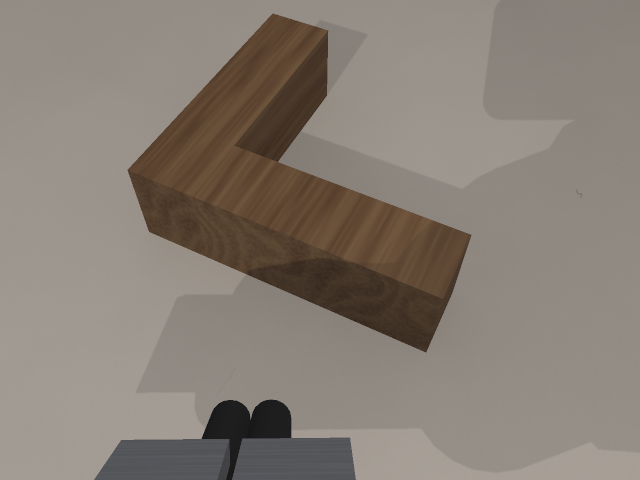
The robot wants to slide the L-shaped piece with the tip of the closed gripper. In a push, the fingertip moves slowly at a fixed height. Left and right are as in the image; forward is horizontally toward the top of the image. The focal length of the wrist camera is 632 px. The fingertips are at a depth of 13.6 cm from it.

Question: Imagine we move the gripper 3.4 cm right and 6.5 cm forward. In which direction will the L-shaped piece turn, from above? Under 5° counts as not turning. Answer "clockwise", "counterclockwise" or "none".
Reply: counterclockwise
